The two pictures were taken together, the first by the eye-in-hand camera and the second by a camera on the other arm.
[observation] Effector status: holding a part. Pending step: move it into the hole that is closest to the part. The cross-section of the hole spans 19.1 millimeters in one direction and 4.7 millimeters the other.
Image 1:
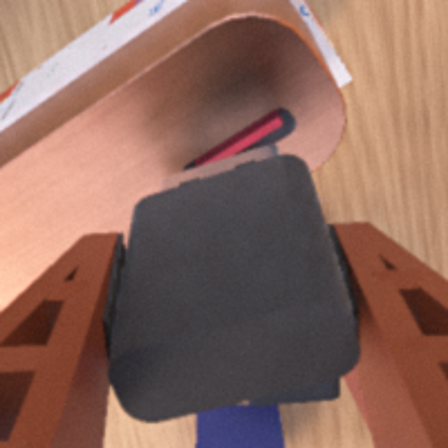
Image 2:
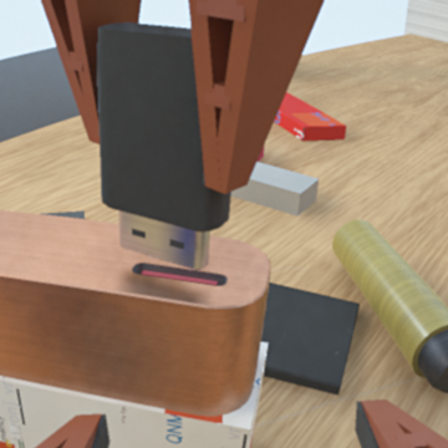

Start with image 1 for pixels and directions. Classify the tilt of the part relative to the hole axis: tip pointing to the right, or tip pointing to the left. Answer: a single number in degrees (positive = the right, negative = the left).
0
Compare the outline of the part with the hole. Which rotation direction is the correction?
Counterclockwise
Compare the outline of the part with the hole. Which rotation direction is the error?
Clockwise
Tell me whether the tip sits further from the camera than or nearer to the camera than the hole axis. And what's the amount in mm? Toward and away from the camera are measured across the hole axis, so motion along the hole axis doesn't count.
Further, 1.9 mm
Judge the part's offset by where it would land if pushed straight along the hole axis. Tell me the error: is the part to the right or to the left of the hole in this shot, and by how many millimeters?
To the left, 2.8 millimeters
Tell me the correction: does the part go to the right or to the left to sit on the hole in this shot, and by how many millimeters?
To the right, 2.8 millimeters
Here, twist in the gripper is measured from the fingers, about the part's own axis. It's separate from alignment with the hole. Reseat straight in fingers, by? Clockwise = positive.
+16°
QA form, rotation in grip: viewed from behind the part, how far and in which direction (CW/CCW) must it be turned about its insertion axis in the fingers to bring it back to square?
16° CW
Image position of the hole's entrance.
x=238, y=149
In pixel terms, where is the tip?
x=221, y=173
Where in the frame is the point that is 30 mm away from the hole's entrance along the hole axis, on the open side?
x=249, y=254
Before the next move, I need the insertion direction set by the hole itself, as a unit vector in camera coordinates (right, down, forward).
[0.08, -0.38, 0.92]
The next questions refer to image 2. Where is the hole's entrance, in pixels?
x=179, y=274
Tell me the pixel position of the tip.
x=162, y=254
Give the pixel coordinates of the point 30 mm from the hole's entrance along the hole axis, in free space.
x=184, y=126
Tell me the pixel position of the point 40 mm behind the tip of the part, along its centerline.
x=166, y=47
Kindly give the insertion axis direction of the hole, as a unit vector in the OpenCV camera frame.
[-0.02, 0.80, 0.60]
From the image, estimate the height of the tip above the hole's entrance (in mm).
4.0 mm
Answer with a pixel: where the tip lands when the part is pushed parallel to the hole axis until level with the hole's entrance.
x=162, y=272
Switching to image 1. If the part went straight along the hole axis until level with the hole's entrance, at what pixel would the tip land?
x=220, y=162
